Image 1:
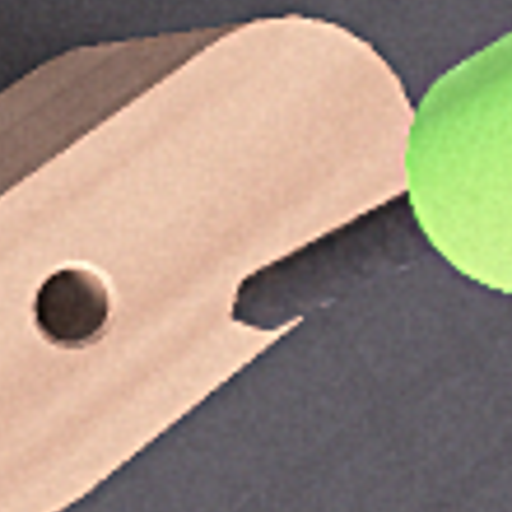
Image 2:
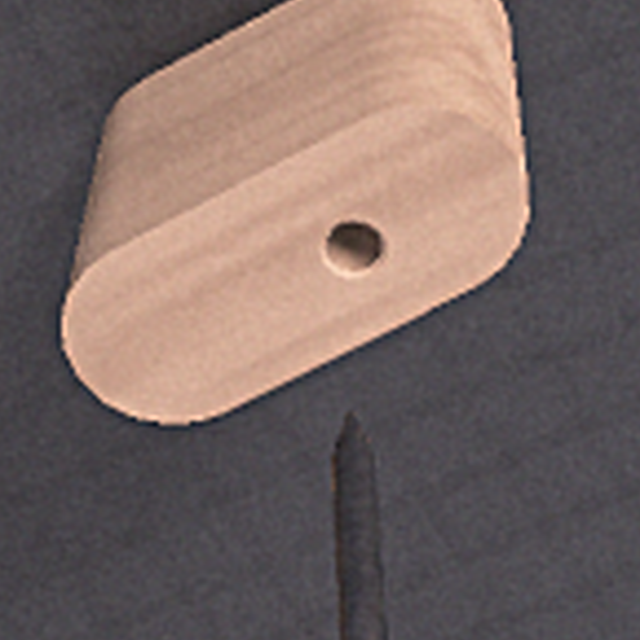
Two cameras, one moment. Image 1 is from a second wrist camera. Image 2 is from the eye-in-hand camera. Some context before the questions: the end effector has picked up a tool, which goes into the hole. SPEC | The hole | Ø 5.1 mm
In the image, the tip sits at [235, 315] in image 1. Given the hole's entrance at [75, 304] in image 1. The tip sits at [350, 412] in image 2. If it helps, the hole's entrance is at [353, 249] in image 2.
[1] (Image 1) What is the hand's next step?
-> Tilt the tool's back end 11° down in the image and 5° farther from the camera, pivoting on its tip. Then guide it straight in.
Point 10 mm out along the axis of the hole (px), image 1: [129, 308]
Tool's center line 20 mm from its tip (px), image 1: [358, 253]
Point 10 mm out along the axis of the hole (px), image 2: [352, 305]
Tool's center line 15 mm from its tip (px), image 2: [358, 551]
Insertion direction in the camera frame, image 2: [-0.02, -0.48, 0.87]
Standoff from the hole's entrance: 27.1 mm
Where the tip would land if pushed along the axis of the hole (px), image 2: [353, 249]
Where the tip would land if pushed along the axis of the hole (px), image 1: [75, 304]

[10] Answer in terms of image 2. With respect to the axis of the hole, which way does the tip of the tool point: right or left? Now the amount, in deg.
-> 3° left

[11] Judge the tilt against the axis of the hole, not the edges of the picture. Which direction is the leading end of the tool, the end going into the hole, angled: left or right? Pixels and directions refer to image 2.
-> left
